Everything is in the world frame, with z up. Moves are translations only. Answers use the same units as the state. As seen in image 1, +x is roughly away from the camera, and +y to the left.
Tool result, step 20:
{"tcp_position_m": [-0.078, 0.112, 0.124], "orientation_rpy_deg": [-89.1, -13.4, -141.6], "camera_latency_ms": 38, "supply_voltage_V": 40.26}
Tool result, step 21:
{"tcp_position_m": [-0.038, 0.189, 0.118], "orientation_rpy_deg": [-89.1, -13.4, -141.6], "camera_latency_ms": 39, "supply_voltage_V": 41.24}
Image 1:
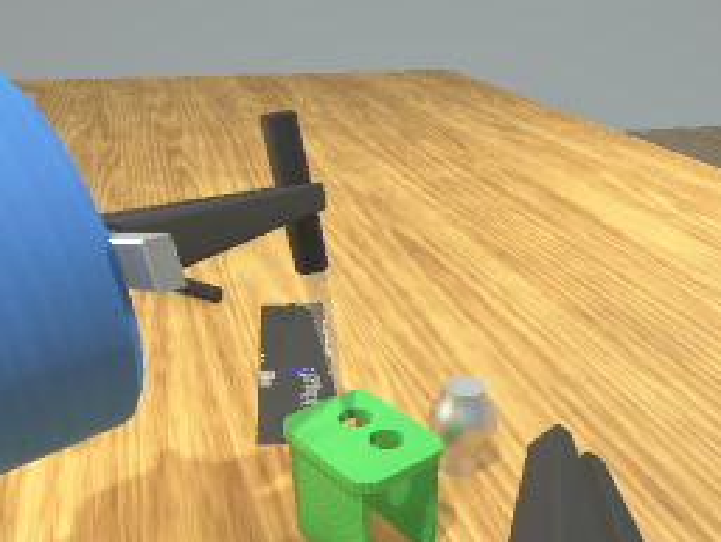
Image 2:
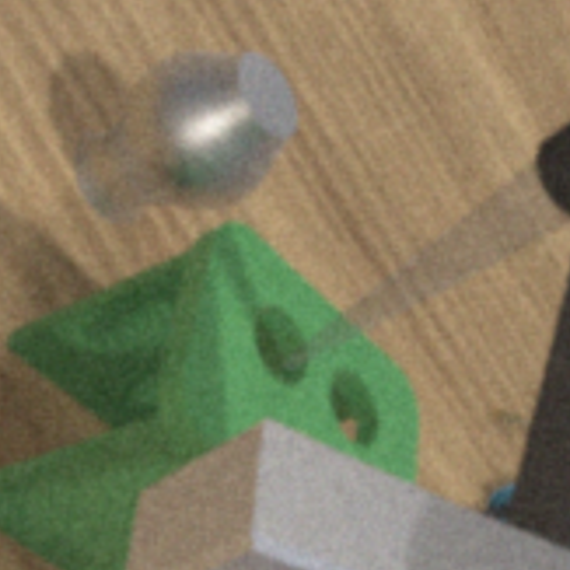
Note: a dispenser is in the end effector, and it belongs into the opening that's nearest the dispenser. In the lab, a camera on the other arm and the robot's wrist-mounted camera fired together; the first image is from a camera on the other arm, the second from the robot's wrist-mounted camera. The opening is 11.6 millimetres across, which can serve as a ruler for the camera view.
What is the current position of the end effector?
[-0.038, 0.189, 0.118]

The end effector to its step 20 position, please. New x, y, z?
[-0.078, 0.112, 0.124]

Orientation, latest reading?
[-89.1, -13.4, -141.6]
